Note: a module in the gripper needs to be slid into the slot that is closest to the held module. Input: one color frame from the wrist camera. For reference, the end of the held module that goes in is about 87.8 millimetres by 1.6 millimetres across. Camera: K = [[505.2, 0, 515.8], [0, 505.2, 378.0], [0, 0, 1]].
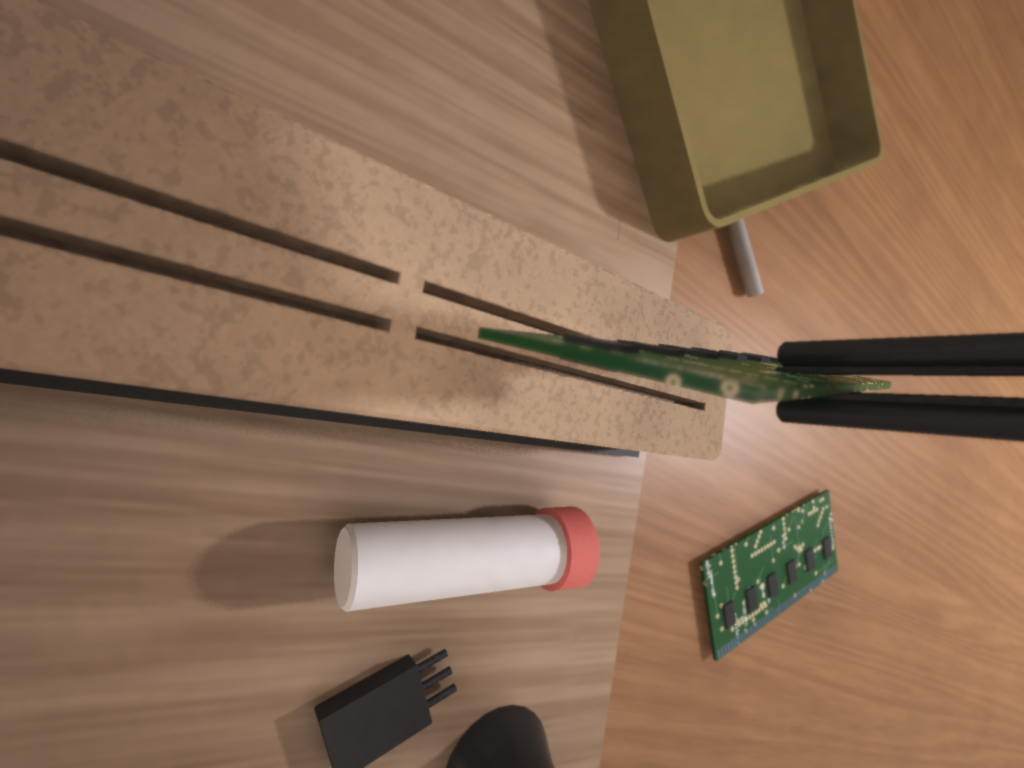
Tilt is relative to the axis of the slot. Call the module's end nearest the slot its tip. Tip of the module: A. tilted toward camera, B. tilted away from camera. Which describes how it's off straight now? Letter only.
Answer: A
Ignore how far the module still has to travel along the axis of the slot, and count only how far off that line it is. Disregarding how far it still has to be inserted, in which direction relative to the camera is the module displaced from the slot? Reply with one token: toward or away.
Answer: away
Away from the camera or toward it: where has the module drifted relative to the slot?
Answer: Away from it
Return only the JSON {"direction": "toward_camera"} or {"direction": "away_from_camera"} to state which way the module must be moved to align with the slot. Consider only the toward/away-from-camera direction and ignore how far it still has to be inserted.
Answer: {"direction": "toward_camera"}
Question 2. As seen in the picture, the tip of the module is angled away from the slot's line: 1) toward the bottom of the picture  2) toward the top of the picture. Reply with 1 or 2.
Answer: 2
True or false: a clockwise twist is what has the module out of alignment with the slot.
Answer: False
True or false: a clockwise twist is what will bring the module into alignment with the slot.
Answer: True
